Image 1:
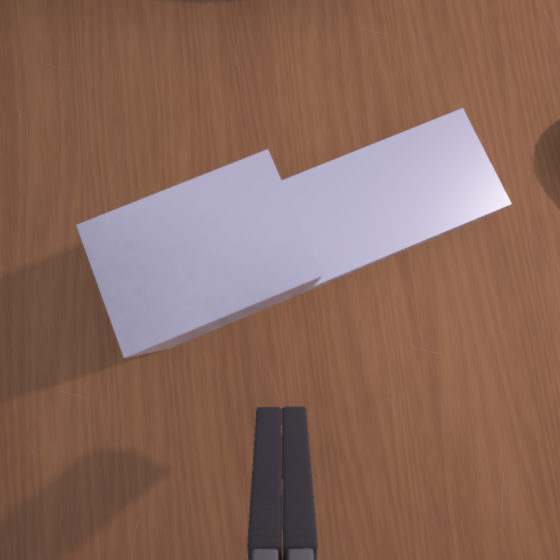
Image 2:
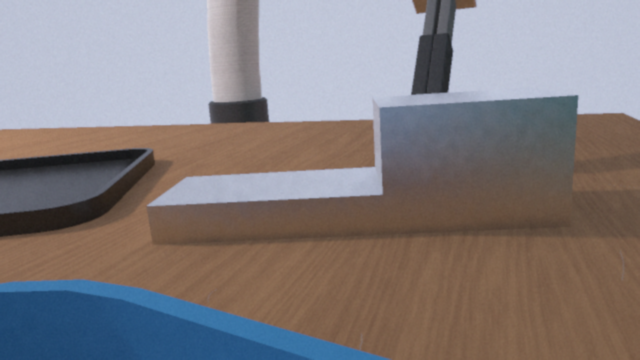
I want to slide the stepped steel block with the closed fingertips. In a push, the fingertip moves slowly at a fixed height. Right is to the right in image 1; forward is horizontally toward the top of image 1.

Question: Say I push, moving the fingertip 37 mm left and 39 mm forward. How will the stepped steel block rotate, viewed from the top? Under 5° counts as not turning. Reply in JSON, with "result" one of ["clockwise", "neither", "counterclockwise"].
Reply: {"result": "clockwise"}

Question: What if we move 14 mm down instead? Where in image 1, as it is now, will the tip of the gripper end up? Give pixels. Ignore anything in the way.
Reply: [281, 414]

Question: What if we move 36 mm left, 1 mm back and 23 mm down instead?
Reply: [193, 411]
